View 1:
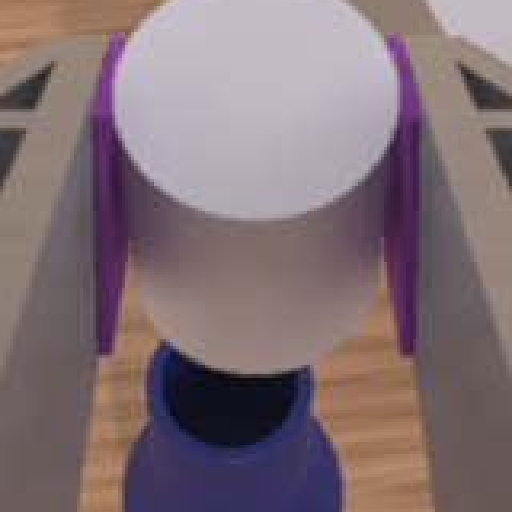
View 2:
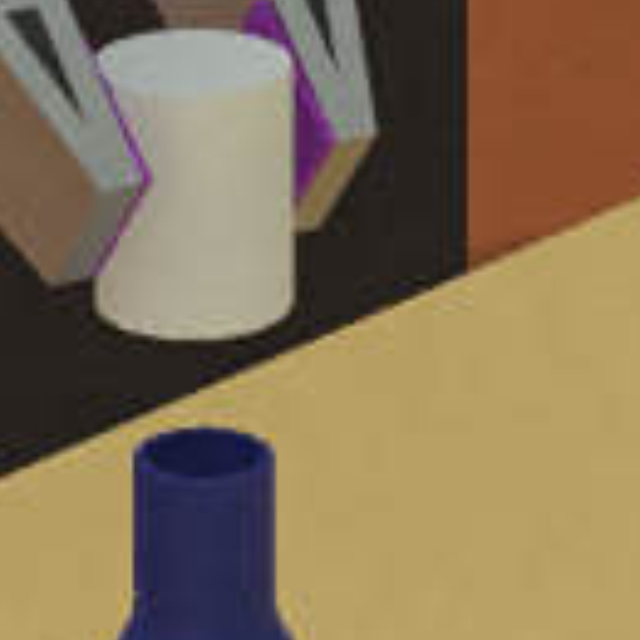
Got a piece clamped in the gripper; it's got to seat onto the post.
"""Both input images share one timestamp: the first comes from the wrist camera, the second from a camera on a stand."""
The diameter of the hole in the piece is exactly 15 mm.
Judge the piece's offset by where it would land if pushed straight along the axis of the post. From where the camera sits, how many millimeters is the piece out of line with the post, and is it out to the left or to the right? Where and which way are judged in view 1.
2.1 mm, to the right
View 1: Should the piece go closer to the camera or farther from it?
Closer
